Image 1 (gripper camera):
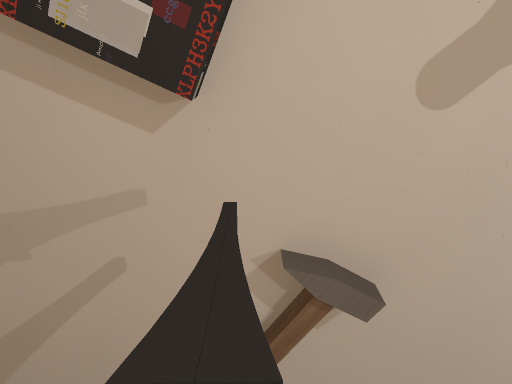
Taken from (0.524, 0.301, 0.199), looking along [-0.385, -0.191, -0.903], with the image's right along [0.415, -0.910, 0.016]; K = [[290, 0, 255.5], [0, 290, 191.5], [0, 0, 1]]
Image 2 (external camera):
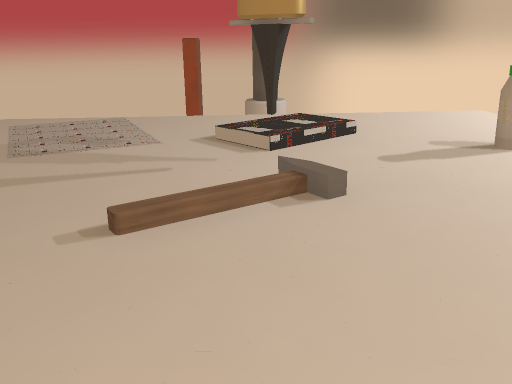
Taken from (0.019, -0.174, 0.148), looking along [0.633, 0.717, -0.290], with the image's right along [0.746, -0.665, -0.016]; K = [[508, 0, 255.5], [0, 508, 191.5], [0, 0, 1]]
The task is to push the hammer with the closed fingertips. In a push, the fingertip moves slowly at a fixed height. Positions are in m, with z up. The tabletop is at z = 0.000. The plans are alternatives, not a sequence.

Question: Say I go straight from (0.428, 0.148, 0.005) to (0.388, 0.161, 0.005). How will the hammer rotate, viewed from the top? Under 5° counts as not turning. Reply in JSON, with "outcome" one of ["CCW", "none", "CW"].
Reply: {"outcome": "none"}

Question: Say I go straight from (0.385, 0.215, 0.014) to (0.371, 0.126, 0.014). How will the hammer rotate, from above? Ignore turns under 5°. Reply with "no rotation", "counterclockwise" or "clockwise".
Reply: counterclockwise

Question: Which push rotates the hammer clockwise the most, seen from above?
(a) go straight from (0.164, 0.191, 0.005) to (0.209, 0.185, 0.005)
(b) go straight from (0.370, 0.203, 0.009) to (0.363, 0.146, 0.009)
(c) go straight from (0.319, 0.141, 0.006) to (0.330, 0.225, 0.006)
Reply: (c)

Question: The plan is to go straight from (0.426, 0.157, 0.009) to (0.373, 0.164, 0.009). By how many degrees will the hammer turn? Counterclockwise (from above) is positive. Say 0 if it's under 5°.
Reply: 0

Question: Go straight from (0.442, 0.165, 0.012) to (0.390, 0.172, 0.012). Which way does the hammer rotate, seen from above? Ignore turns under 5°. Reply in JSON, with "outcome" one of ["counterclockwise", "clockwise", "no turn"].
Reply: {"outcome": "counterclockwise"}
